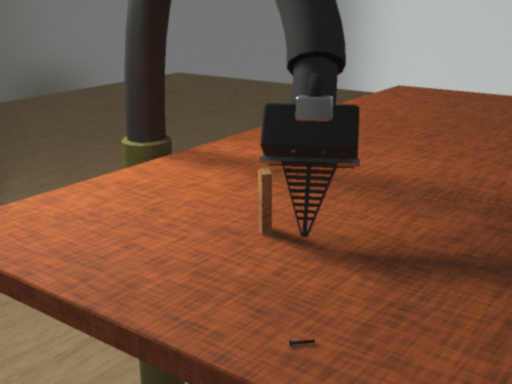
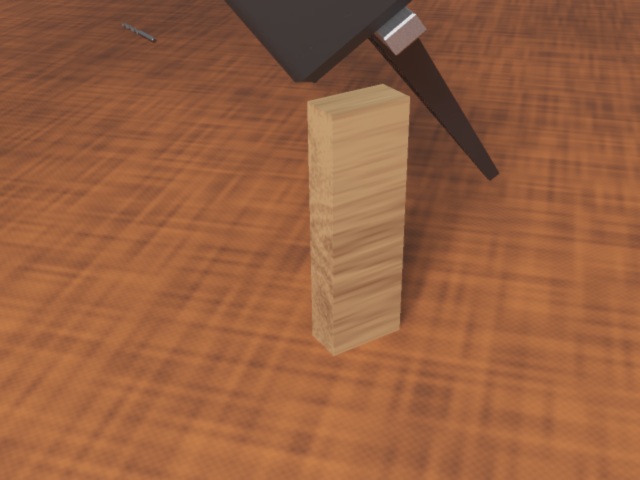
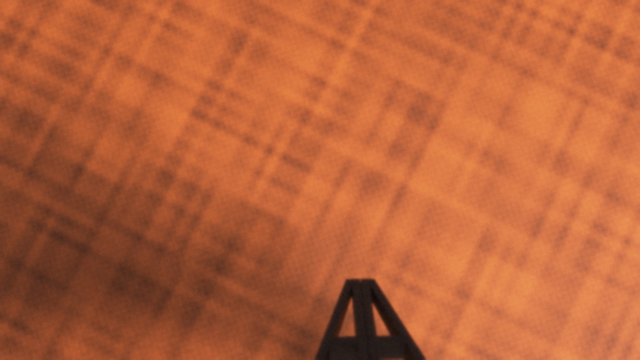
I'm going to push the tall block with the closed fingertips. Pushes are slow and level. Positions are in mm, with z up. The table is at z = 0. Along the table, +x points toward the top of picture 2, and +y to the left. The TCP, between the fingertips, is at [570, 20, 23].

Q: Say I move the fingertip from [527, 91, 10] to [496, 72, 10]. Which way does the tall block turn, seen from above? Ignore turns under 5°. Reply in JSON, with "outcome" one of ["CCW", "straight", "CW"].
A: {"outcome": "CCW"}
